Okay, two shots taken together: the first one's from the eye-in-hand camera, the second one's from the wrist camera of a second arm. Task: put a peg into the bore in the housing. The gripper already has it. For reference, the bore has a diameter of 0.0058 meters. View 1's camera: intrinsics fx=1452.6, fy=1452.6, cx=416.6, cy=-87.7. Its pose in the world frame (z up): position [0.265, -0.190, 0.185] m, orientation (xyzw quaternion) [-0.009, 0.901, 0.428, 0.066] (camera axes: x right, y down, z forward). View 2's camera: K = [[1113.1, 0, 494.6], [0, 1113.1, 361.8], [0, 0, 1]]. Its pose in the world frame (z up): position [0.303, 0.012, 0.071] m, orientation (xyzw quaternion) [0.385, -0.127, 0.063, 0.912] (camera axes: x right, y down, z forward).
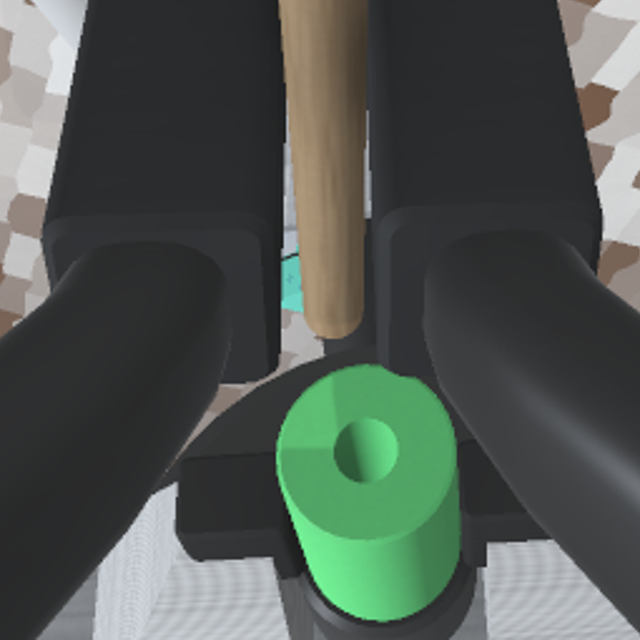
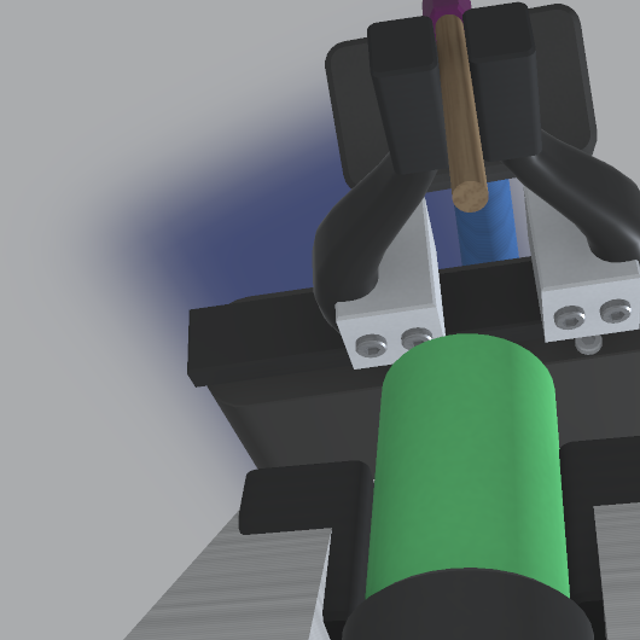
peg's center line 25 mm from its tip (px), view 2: (458, 98)
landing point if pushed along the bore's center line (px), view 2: (470, 406)
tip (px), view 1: (333, 309)
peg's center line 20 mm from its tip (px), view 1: (329, 187)
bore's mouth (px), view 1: (365, 450)
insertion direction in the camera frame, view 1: [0.04, 0.63, 0.78]
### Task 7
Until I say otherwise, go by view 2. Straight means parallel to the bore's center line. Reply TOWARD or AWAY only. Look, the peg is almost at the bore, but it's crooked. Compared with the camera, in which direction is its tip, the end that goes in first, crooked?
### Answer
TOWARD
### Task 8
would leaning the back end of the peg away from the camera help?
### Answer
no
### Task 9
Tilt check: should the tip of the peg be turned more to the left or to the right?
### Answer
left
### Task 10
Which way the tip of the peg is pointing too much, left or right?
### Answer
It points too much to the right.
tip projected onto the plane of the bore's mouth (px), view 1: (366, 468)
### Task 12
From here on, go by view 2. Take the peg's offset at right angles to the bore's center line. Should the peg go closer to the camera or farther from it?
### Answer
Closer
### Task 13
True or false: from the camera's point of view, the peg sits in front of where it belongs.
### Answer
False
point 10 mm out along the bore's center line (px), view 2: (468, 322)
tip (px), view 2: (470, 196)
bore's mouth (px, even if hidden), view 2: (468, 394)
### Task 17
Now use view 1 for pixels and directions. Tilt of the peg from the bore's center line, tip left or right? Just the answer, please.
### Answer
left
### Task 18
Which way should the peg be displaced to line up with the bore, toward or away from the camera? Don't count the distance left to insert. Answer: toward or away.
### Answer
away
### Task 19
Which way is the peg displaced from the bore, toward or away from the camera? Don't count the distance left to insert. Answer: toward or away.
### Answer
toward
